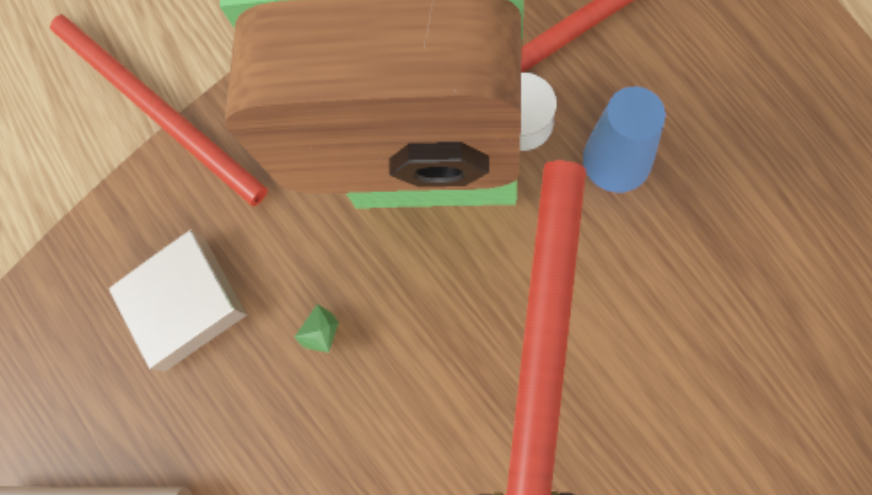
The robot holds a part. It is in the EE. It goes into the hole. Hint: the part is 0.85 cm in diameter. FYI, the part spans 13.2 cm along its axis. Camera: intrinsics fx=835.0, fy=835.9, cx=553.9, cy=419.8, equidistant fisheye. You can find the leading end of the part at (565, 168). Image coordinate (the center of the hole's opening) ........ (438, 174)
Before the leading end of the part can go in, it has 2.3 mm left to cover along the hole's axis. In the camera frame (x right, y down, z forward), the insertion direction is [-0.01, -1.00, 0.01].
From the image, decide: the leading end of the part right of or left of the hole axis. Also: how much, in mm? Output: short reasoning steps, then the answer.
Tip at (565, 168), hole at (438, 174)
Gap along the axis ≈ 2.3 mm
Pushed straight in, it lands at (564, 157)
Its miss has a component of 126.4 px right
Scale that way ≈ 4.83 px/mm
Offset = 126.4 / 4.83 = 26.2 mm
=> Right, 26.2 mm
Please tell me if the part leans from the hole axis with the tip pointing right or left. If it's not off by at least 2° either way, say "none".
Right
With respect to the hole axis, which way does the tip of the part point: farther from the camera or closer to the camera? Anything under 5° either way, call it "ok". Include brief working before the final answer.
If it were straight, the part would be seen about 72° from end-on
It's seen about 70° from end-on
Its rear end leans 72 - 70 = 2° closer to the camera, so its tip points farther from the camera
=> ok
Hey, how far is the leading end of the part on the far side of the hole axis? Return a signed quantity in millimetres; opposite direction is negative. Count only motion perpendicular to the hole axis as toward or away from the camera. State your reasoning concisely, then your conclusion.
Tip at (565, 168), hole at (438, 174)
Gap along the axis ≈ 2.3 mm
Pushed straight in, it lands at (564, 157)
Its miss has a component of 16.7 px closer to the camera
Scale that way ≈ 1.48 px/mm
Offset = 16.7 / 1.48 = 11.3 mm
=> -11.3
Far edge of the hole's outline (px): (440, 181)
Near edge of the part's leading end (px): (566, 161)
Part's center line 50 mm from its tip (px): (537, 416)
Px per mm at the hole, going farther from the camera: 1.4
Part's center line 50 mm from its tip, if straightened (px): (568, 418)
